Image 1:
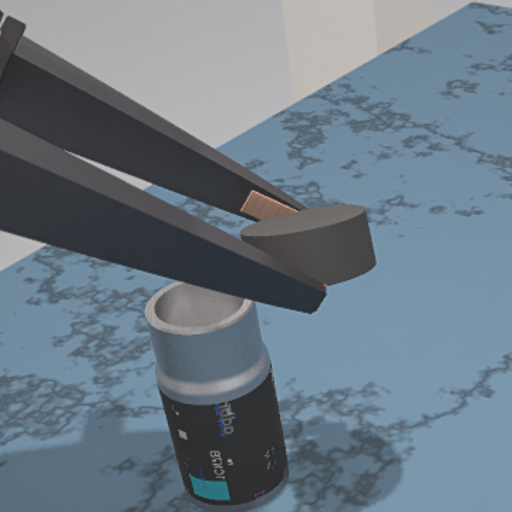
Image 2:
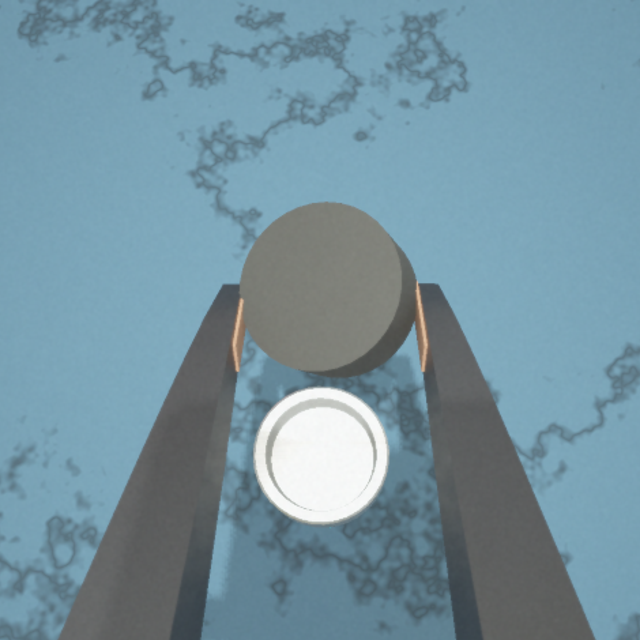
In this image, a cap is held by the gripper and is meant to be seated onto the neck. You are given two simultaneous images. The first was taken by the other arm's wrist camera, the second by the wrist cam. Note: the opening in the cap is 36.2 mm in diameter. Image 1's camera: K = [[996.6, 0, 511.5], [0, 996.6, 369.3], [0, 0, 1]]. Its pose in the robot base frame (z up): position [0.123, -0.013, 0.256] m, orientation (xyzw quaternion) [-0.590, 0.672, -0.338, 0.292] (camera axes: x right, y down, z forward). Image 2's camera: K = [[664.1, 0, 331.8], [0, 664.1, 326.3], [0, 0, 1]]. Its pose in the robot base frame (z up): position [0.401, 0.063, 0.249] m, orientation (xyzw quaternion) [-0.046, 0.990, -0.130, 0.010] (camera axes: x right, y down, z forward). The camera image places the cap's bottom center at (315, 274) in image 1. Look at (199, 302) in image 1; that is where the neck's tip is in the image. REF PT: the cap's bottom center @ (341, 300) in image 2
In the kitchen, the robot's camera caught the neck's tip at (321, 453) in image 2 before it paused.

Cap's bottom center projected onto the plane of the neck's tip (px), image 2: (341, 309)
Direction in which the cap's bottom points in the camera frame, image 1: [0.15, 0.93, 0.34]
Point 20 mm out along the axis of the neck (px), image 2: (318, 446)
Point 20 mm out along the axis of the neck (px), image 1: (188, 248)
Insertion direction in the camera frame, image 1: [-0.01, 0.80, 0.60]

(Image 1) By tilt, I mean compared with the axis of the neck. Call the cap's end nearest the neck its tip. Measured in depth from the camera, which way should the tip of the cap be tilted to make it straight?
Away from the camera
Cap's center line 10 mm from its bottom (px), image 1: (308, 244)
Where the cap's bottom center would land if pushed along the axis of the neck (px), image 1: (318, 297)
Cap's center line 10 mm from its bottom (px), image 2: (328, 292)
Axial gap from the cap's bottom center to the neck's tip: 8.7 mm

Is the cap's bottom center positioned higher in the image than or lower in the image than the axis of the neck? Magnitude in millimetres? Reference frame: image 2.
38.0 mm higher

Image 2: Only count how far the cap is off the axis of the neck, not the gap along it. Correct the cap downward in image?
Yes
